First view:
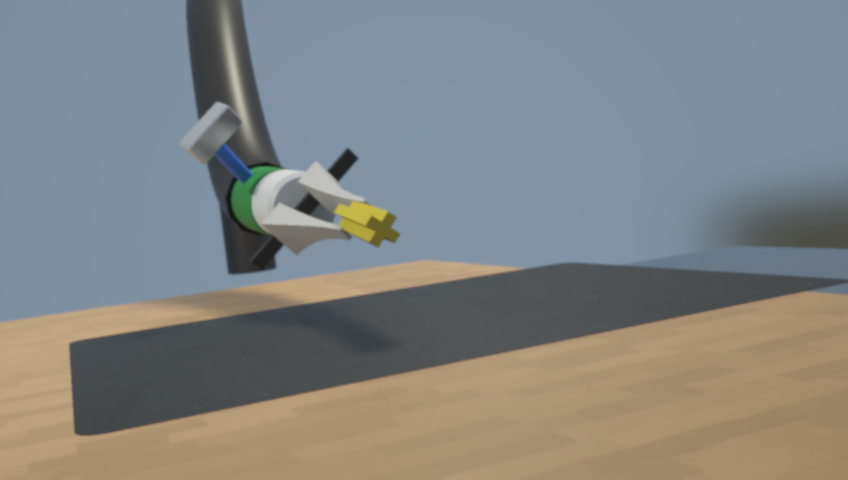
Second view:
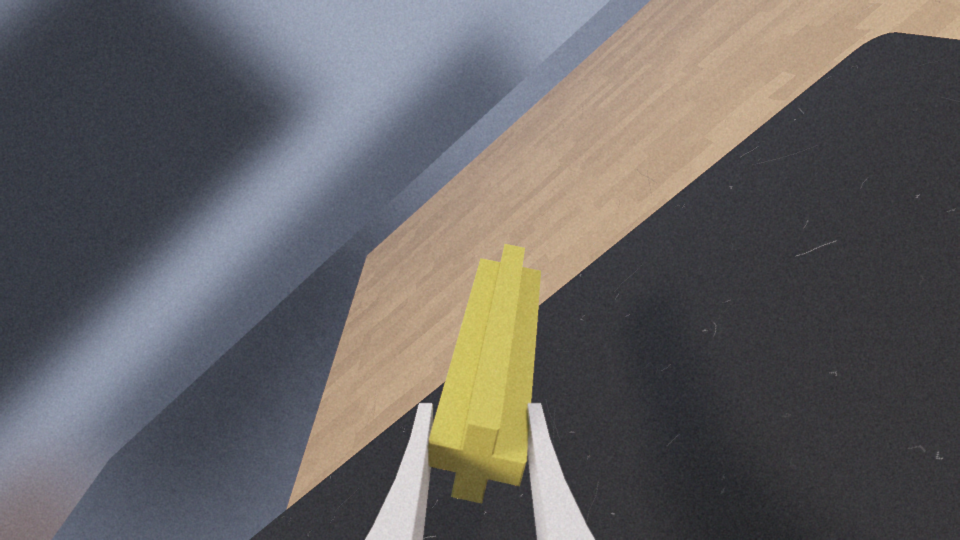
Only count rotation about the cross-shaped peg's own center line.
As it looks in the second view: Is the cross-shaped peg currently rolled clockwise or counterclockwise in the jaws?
Clockwise
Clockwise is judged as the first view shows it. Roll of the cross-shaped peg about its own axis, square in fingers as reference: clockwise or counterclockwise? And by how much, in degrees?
Counterclockwise, 10°
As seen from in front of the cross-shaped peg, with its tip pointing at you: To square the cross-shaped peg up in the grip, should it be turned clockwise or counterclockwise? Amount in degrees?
Clockwise, 10°
